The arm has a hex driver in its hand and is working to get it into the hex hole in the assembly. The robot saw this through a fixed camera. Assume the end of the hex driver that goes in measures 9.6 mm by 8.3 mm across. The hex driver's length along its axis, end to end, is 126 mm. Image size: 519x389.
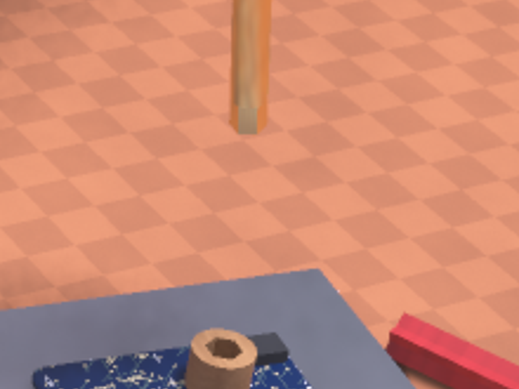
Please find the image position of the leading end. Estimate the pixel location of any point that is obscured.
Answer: [248, 125]
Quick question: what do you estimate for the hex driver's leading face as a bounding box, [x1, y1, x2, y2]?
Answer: [232, 116, 263, 134]
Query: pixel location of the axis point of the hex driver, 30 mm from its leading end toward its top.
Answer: [250, 34]
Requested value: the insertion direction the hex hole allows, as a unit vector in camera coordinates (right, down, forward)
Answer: [-0.07, 0.80, 0.60]
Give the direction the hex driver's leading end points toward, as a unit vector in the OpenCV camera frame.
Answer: [0.10, 0.68, 0.73]
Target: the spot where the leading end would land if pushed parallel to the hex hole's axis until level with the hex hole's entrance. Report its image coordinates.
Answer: [208, 327]
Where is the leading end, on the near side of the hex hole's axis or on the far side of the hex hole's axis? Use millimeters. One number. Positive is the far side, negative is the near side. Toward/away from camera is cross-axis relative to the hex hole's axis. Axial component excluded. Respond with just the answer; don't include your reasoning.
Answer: +8.2
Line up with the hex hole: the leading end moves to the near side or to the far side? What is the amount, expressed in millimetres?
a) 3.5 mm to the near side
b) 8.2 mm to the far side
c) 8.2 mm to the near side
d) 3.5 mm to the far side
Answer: c
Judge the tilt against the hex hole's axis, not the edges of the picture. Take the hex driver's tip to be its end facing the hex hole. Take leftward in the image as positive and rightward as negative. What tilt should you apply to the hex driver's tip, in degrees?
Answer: 7°
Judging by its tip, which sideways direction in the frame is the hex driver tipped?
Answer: Right
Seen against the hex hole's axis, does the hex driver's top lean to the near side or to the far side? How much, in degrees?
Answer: near side, 12 degrees
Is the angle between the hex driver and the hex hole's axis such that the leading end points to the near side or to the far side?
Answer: far side
